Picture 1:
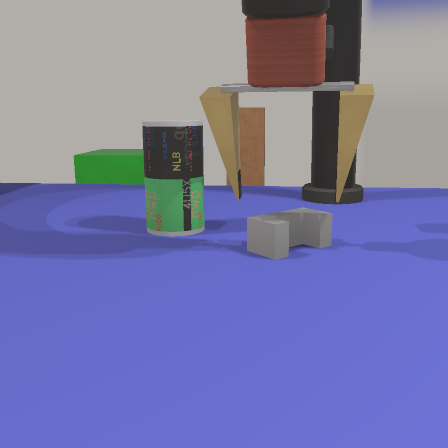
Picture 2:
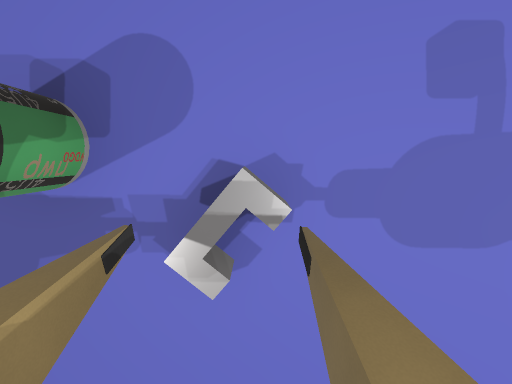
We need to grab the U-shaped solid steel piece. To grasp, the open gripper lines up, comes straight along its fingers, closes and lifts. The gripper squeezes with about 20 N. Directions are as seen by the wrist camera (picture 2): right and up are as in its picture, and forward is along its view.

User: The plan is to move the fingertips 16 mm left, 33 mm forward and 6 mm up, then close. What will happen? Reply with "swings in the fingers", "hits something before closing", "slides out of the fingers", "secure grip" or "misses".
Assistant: hits something before closing
